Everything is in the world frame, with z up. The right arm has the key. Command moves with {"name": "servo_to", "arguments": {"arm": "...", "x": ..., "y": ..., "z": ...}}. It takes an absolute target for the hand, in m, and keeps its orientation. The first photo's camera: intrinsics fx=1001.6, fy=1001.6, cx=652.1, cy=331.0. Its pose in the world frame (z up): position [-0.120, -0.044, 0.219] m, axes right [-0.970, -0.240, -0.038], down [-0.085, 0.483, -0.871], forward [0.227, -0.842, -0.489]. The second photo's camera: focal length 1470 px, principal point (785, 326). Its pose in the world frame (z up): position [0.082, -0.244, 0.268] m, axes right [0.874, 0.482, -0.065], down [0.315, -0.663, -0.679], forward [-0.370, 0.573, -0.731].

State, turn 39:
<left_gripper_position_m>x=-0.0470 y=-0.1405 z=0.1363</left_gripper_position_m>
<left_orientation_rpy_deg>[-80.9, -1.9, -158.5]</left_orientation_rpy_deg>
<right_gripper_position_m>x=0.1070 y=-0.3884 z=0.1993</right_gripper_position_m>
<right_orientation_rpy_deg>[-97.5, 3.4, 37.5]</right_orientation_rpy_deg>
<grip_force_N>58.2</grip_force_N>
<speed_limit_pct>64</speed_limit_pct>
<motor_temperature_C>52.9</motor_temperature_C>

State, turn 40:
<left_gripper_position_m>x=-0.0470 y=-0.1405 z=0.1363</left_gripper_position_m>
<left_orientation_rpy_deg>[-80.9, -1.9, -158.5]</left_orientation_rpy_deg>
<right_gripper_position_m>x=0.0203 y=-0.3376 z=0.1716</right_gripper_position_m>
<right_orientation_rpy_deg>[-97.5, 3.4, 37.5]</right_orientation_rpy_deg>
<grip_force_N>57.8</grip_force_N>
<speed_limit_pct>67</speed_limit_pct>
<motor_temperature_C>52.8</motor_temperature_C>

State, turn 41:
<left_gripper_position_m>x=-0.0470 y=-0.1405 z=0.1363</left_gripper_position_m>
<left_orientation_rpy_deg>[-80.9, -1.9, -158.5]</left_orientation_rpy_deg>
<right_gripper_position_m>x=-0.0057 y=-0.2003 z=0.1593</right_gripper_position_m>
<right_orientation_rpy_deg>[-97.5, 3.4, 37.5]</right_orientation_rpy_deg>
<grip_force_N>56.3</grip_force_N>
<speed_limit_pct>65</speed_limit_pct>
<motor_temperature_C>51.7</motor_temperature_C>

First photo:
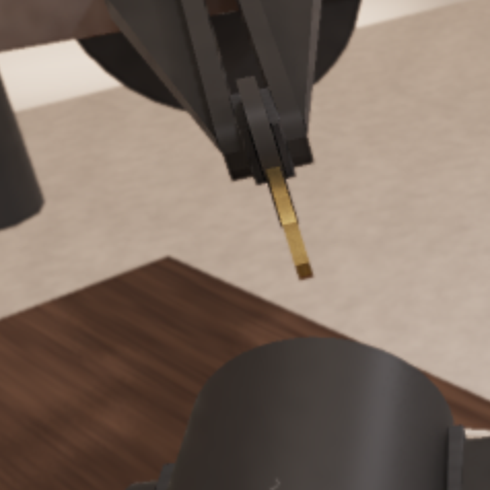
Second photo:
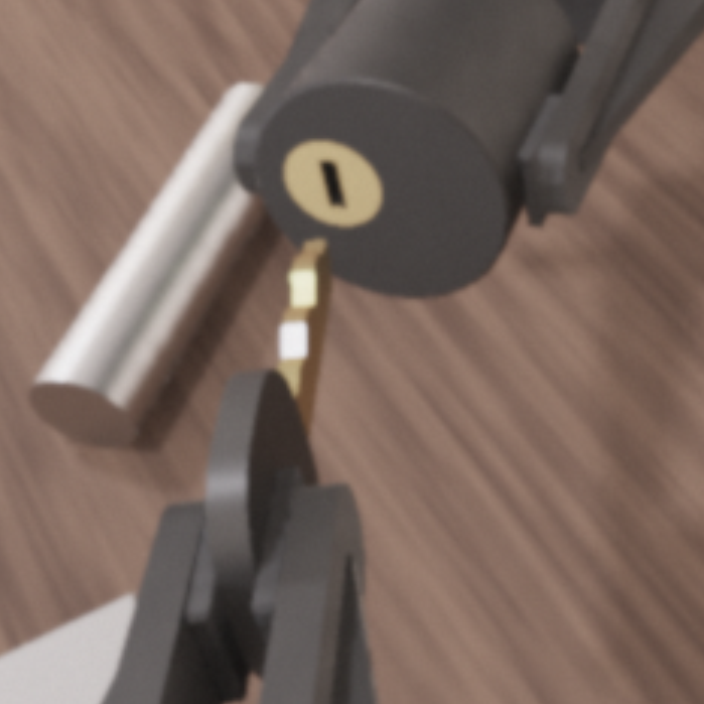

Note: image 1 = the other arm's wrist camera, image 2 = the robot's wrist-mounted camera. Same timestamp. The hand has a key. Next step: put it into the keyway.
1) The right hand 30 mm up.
{"name": "servo_to", "arguments": {"arm": "right", "x": -0.0057, "y": -0.2003, "z": 0.1893}}

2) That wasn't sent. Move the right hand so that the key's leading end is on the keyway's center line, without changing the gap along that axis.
{"name": "servo_to", "arguments": {"arm": "right", "x": -0.0151, "y": -0.2055, "z": 0.1508}}
